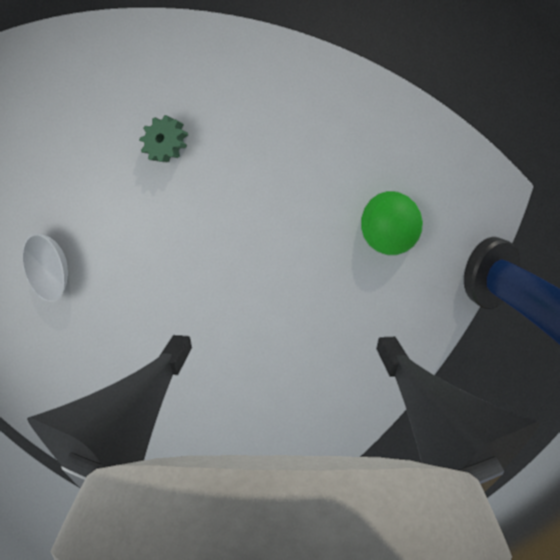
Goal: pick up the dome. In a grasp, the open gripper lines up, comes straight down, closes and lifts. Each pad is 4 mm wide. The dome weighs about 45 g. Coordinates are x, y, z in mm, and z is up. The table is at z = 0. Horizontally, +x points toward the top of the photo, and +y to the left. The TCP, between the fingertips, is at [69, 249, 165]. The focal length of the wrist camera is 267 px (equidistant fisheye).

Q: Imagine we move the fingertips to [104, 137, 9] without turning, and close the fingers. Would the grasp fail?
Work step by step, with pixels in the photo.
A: Open fingertips: [360, 217] and [432, 222]
Their height above the table: 9 mm
Way in: clear.
The fingers overlap it by 24 mm from their tips.
Width at the pads: 62 mm
Once gripped, the pads press on it about 20° from head-on.
Weight: about 45 g
Center of mass: [395, 225], 5 mm horizontally from the middle of where it's gripped
The pads can hold that.
Answer: No.
